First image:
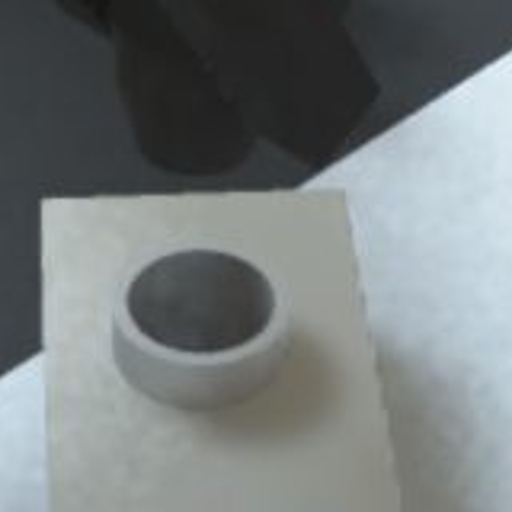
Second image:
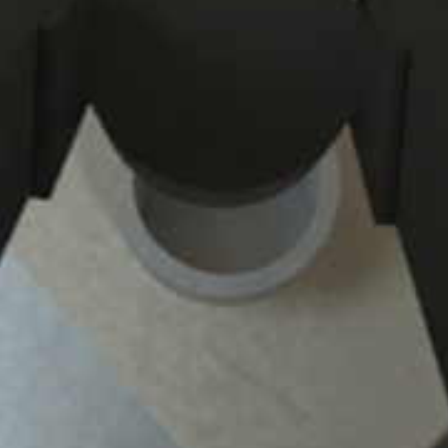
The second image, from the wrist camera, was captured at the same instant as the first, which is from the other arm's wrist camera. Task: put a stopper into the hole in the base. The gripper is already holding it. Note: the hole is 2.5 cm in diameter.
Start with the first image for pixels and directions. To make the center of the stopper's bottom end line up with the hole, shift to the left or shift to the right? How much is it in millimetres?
right, 1.3 mm
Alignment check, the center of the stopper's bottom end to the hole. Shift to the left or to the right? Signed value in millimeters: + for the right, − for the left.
+1.3
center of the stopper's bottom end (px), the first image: (195, 134)
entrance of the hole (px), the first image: (200, 300)
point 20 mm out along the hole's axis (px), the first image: (202, 209)
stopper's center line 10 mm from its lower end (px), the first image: (197, 81)
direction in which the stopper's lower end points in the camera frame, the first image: [-0.02, 0.64, 0.77]
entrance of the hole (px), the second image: (226, 178)
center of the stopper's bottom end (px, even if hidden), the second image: (218, 114)
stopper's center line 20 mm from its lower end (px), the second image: (222, 58)
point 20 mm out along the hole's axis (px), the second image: (227, 141)
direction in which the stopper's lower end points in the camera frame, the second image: [0.00, 0.42, 0.91]
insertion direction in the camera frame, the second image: [0.01, 0.42, 0.91]
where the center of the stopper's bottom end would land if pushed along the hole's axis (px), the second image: (218, 184)
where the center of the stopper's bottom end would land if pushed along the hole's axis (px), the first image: (192, 299)
